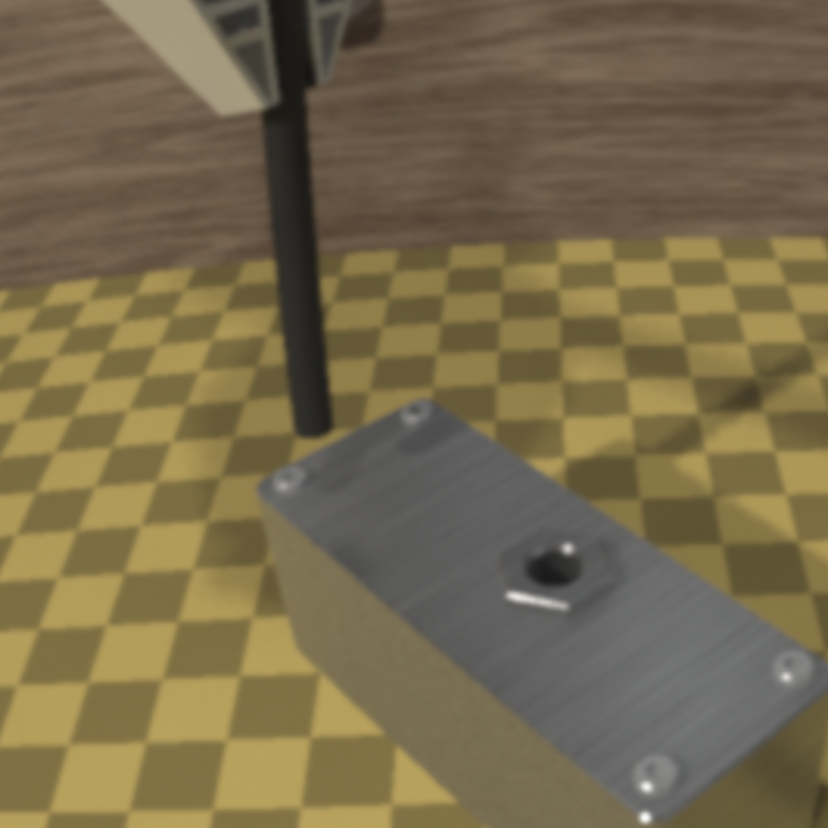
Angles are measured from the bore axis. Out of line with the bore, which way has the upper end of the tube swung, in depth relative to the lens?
Away from the lens
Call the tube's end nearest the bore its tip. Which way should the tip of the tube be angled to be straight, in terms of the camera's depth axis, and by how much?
Away from the camera, 5°
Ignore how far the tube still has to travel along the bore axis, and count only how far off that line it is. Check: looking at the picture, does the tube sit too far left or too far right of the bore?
Too far left
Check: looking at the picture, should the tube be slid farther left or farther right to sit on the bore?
Farther right
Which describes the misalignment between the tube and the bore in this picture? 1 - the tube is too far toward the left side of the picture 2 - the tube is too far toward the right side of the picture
1
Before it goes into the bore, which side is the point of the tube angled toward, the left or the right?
It's angled toward the left.
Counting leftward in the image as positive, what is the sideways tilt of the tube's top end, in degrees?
-3°
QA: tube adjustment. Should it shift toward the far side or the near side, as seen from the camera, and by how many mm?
Near side, 28 mm
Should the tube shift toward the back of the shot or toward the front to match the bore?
Toward the front
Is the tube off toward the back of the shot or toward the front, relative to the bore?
Toward the back
